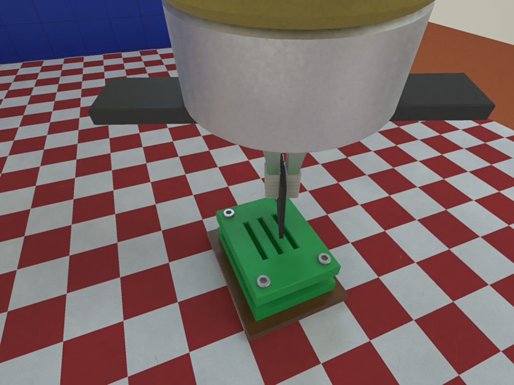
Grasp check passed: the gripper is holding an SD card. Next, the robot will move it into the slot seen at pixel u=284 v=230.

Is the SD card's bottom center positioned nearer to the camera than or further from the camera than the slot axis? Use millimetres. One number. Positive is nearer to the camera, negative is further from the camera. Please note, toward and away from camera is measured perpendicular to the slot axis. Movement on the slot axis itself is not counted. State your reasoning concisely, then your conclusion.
Bottom at [279, 220], slot at [284, 230]
Gap along the axis ≈ 3.0 mm
Pushed straight in, it lands at [279, 224]
Its miss has a component of 5.1 px further from the camera
Scale that way ≈ 1.46 px/mm
Offset = 5.1 / 1.46 = 3.5 mm
Answer: -3.5
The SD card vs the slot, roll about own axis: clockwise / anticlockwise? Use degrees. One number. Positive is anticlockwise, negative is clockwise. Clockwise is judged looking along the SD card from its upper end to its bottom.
-23
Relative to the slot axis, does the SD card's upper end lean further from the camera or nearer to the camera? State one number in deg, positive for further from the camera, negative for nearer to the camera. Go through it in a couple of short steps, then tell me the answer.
If it were straight, the SD card would be seen about 44° from end-on
It's seen about 43° from end-on
Its upper end leans 44 - 43 = 1° nearer to the camera, so its bottom points further from the camera
Answer: -1
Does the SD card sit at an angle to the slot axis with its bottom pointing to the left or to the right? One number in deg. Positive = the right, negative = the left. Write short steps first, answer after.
Bottom at [279, 220]
30 mm back along its center line: [282, 172]
If it were straight, that would be at [283, 172]
The difference has a component of 1.7 px to the left
At about 2.31 px/mm, that's 1.7 / 2.31 = 0.7 mm
Its upper end leans asin(0.7 / 30) = 1° that way, so its bottom points to the right
Answer: +1
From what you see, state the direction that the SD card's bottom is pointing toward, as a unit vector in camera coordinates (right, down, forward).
[0.02, 0.74, 0.67]
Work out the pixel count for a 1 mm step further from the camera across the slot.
1.5
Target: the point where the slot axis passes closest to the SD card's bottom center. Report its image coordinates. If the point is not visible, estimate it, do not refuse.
[284, 225]
